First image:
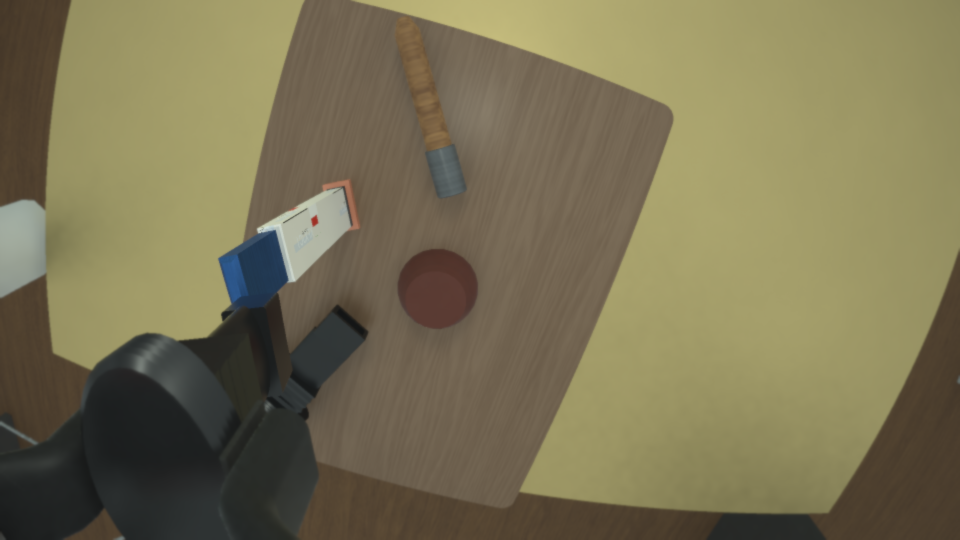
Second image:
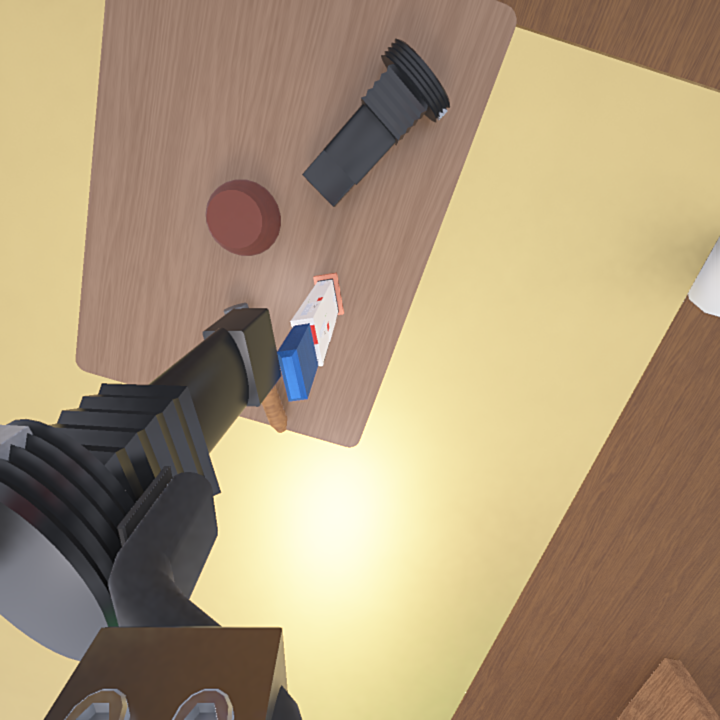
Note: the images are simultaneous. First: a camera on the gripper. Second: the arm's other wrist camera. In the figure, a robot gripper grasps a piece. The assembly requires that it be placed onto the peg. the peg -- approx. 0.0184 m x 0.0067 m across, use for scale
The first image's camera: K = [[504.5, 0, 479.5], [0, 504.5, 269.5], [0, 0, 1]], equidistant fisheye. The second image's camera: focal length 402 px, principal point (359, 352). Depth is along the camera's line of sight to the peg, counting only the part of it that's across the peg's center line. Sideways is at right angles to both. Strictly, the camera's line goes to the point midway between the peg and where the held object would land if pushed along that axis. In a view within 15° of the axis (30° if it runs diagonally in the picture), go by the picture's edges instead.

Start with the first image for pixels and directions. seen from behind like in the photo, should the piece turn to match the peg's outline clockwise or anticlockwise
anticlockwise
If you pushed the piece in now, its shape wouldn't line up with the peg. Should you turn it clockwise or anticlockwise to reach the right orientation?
Turn it anticlockwise.
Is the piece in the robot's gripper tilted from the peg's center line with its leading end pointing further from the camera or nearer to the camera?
further
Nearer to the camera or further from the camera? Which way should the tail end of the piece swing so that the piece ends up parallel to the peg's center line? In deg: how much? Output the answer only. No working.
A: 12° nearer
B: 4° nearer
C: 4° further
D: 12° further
D
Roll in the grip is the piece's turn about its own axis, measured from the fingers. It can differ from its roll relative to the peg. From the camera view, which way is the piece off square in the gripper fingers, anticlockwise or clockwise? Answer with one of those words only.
anticlockwise
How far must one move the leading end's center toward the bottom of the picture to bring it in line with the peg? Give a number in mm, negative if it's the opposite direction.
-16.0
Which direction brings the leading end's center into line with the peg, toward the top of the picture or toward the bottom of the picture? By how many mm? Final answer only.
up, 16.0 mm
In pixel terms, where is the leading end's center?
(265, 334)
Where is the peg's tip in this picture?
(233, 288)
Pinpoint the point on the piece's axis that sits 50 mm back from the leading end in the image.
(214, 408)
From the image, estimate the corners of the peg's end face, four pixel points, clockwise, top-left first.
(221, 264), (231, 262), (245, 311), (236, 313)
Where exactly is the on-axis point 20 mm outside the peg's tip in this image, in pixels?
(201, 314)
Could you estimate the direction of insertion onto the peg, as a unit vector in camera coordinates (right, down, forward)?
[-0.02, -0.29, 0.96]
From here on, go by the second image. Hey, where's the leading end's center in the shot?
(257, 343)
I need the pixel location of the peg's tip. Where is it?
(291, 378)
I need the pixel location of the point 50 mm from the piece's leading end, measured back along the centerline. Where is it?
(157, 447)
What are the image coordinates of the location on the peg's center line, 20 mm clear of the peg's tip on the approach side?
(278, 406)
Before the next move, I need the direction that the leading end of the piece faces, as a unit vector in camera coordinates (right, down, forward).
[0.19, -0.45, 0.87]
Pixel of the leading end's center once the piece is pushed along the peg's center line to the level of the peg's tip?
(260, 340)
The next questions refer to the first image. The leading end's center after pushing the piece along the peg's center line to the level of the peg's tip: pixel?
(268, 331)
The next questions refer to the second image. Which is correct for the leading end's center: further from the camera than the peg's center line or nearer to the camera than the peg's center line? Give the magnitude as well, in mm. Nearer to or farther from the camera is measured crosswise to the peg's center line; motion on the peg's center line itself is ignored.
nearer, 6.0 mm
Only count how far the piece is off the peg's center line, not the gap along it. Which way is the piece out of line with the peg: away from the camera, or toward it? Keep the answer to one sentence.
It is out of line toward the camera.
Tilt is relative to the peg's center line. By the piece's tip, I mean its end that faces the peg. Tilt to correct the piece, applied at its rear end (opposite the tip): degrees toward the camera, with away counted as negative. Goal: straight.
11°
